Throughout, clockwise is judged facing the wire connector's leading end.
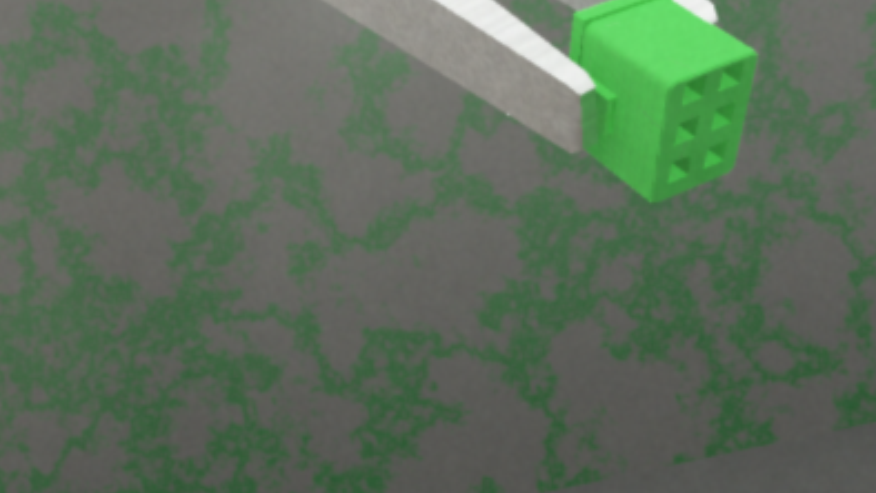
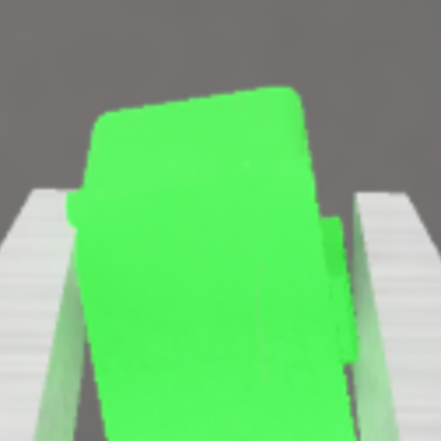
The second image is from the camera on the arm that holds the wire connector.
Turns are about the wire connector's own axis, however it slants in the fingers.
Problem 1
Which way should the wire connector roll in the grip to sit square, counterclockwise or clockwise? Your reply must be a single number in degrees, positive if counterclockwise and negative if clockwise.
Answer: +10
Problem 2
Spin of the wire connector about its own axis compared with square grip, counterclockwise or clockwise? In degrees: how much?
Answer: 10° clockwise
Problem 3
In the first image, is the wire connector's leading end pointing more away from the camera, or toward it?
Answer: Toward
